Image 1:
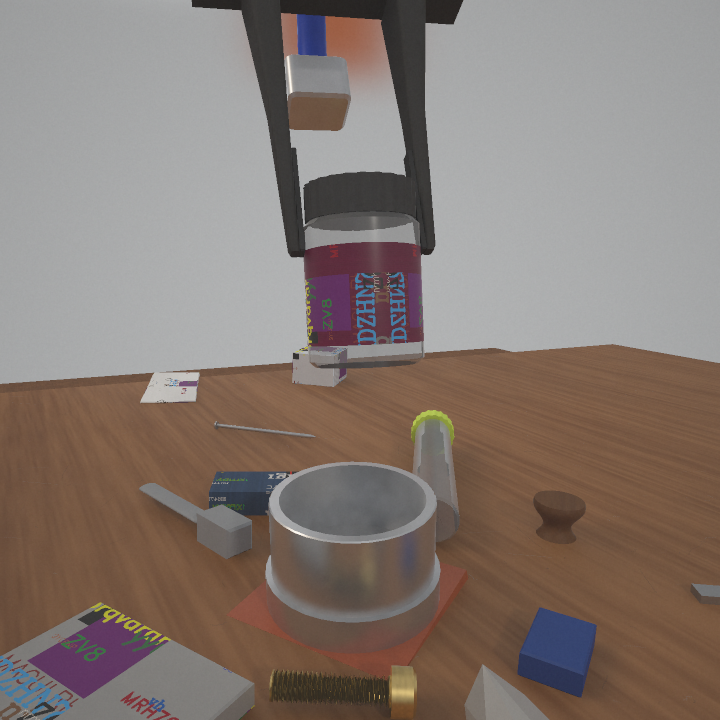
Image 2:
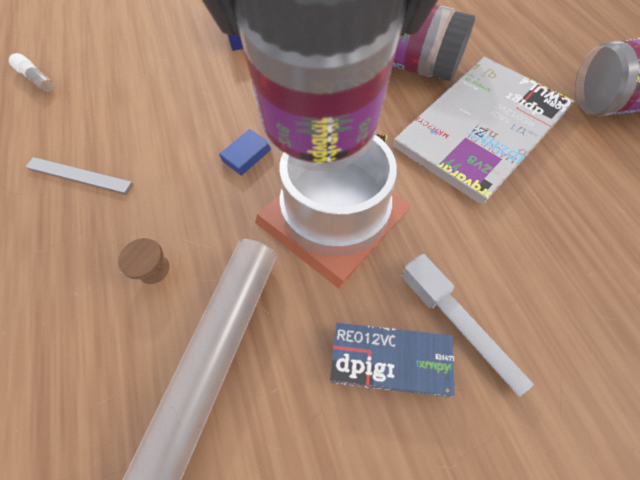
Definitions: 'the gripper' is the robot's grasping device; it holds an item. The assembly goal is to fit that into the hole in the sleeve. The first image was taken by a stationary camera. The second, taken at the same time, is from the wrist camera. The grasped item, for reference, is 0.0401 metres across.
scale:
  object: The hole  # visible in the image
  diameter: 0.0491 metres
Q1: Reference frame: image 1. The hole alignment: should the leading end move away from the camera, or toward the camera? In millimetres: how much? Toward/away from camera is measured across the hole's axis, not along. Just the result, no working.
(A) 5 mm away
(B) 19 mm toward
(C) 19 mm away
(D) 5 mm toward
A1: B

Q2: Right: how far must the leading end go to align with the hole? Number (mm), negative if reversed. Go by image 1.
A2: -5

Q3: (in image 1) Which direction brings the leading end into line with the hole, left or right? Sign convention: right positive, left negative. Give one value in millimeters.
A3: -5

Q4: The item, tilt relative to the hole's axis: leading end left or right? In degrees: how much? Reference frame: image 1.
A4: right, 2 degrees

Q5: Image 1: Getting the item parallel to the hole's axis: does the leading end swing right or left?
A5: left

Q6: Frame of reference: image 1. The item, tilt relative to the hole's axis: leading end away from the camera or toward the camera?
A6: toward

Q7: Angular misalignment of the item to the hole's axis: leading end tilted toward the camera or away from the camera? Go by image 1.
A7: toward
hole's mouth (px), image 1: (352, 496)
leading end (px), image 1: (366, 364)
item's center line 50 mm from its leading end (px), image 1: (360, 219)
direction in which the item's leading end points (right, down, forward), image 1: [0.04, 1.00, 0.05]
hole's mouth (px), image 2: (338, 164)
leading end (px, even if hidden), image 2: (320, 123)
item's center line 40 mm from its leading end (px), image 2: (320, 26)
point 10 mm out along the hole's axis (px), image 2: (339, 149)
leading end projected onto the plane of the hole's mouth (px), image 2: (319, 194)
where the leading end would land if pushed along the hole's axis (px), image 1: (366, 471)
